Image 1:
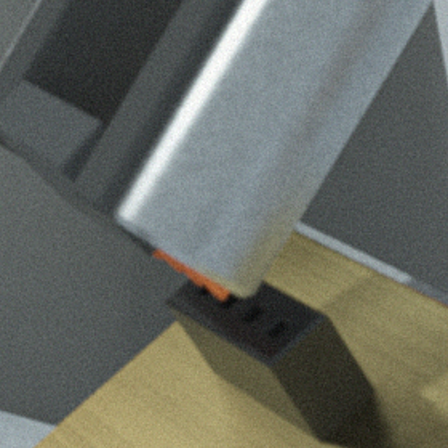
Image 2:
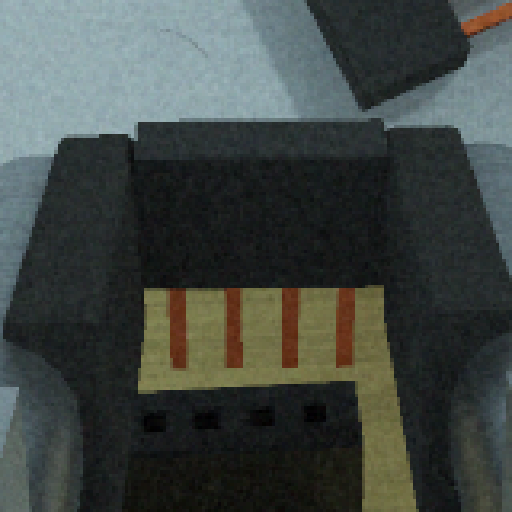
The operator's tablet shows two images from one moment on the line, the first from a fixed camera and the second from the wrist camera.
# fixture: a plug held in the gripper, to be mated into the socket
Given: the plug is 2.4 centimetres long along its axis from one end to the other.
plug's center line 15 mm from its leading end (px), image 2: [261, 228]
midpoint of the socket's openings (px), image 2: [235, 416]
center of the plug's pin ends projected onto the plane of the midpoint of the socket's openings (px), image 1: [217, 309]
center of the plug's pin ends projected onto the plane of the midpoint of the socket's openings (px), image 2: [263, 401]
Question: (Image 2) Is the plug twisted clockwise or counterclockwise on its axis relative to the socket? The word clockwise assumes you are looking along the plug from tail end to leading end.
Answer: clockwise
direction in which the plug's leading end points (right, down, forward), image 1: [0.62, 0.60, 0.51]
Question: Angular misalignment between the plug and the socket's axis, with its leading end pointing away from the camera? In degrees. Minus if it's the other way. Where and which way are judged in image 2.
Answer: -10
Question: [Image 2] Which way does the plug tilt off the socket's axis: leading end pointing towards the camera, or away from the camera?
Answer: towards
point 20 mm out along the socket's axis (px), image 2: [227, 266]
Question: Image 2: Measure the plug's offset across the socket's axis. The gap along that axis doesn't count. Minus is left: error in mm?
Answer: 3 mm
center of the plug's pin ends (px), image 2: [261, 363]
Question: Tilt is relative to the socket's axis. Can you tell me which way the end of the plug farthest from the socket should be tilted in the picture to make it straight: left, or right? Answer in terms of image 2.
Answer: Left
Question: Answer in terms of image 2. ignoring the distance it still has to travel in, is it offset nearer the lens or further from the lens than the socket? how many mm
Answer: further from the lens, 2 mm
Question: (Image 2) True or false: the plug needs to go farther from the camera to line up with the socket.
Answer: False
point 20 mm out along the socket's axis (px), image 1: [146, 164]
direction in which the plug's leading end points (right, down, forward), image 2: [-0.01, 0.83, 0.55]
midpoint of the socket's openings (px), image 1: [241, 306]
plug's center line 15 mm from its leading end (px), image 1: [100, 181]
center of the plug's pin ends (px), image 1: [192, 272]
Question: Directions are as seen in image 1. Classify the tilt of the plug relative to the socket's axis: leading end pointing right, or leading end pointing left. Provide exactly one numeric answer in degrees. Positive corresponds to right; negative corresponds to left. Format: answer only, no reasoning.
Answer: 10
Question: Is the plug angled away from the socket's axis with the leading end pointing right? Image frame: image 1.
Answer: yes
